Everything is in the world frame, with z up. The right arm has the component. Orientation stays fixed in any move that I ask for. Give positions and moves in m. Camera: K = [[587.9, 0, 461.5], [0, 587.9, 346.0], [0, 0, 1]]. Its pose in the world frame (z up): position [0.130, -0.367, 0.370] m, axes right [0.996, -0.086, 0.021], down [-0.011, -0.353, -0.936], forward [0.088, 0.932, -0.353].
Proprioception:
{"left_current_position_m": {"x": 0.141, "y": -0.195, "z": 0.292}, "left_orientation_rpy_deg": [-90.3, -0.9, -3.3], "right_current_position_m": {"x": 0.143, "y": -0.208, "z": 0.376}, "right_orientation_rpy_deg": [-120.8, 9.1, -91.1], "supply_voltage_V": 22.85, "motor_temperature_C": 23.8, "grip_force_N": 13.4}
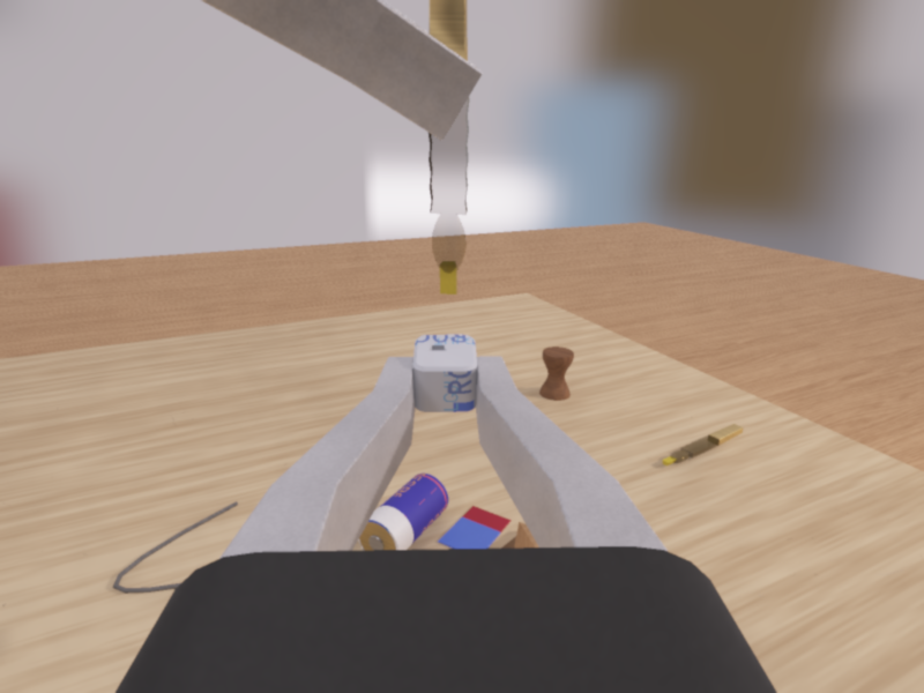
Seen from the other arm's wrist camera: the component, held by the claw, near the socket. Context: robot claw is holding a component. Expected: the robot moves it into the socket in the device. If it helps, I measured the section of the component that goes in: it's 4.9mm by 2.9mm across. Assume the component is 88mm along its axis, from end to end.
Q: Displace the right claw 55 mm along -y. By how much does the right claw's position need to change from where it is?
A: {"x": 0.000, "y": -0.055, "z": 0.000}

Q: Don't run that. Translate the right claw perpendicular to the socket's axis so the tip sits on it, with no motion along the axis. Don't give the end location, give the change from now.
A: {"x": -0.003, "y": 0.003, "z": 0.000}
